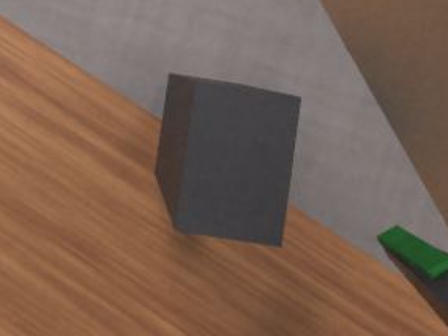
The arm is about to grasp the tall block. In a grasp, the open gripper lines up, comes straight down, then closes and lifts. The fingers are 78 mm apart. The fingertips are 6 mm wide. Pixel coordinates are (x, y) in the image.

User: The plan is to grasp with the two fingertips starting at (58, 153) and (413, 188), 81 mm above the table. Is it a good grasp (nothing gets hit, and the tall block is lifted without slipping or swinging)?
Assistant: Yes.
